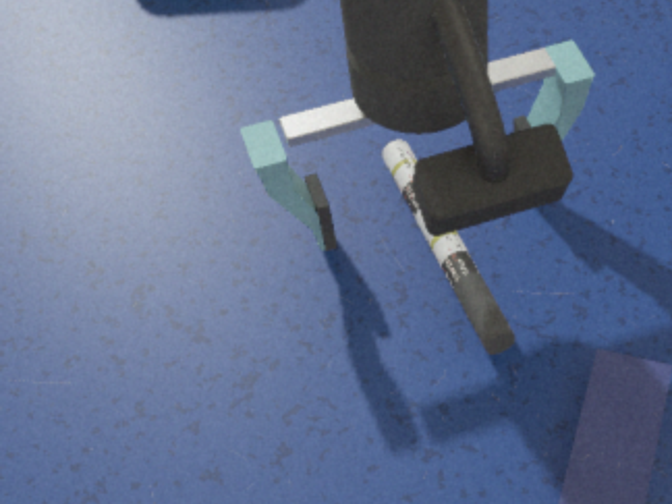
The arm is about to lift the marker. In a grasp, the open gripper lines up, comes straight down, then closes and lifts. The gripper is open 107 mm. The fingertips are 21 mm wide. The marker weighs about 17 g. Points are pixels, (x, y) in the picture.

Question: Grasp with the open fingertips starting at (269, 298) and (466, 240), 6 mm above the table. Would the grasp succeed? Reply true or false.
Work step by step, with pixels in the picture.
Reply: Way in: clear.
The fingers overlap it by 10 mm from their tips.
Width at the pads: 15 mm
Once gripped, the pads press on it head-on.
Weight: about 17 g
Center of mass: (445, 242), 1 mm horizontally from the middle of where it's gripped
The pads can hold that.
Answer: true
